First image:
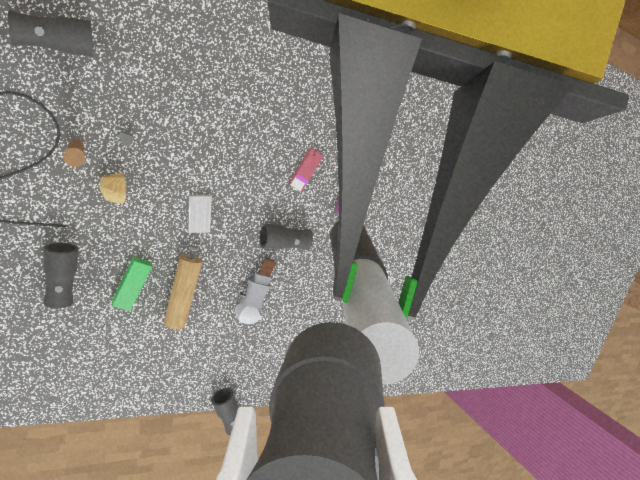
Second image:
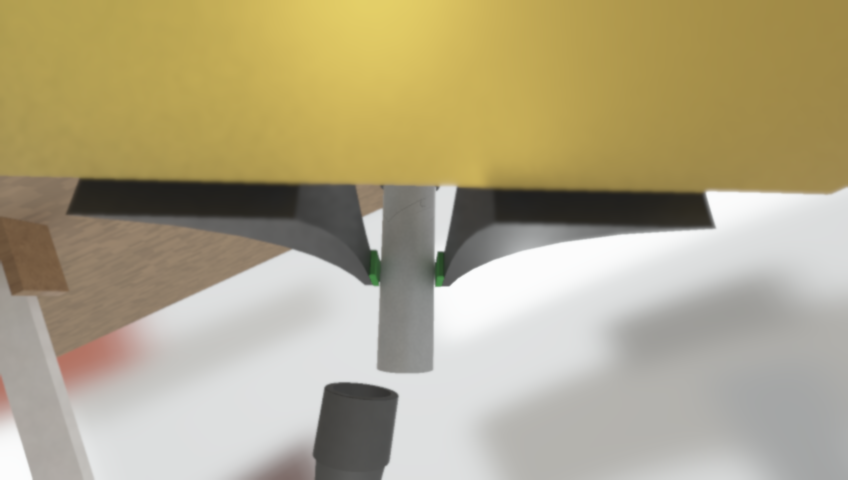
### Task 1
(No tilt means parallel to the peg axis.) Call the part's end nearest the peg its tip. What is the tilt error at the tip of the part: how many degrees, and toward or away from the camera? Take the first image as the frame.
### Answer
4.4° away from the camera
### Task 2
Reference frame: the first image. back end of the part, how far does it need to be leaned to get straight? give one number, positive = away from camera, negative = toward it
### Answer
+4.4°
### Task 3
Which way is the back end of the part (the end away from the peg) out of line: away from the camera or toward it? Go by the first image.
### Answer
Toward it
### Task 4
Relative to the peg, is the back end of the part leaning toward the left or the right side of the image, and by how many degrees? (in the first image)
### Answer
Toward the left side, 5.2 degrees
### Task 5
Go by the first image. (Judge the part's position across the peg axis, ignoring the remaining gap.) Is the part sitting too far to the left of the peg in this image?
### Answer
Yes
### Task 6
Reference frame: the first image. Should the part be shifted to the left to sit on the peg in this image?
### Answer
No
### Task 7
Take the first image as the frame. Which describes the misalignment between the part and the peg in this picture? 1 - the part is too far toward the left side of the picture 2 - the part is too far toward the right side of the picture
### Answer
1
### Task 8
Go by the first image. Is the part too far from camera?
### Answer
No
